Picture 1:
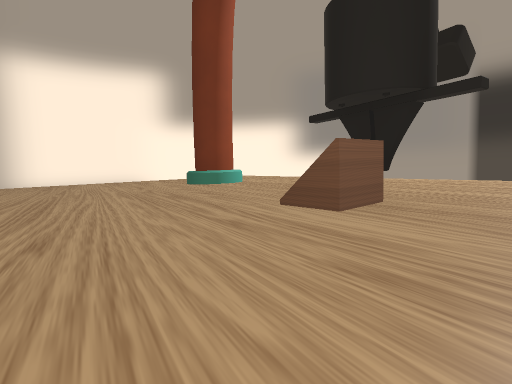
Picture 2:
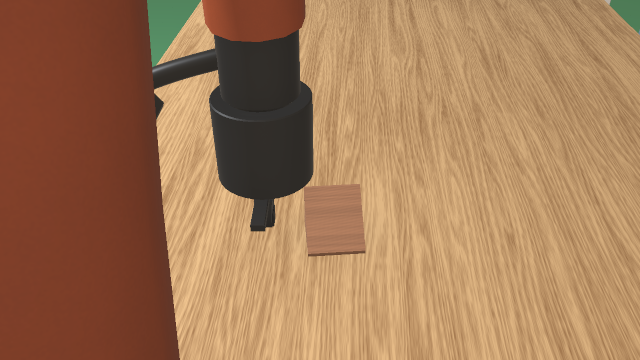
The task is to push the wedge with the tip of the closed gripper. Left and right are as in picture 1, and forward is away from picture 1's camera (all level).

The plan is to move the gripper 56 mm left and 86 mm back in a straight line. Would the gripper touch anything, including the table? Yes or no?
Yes
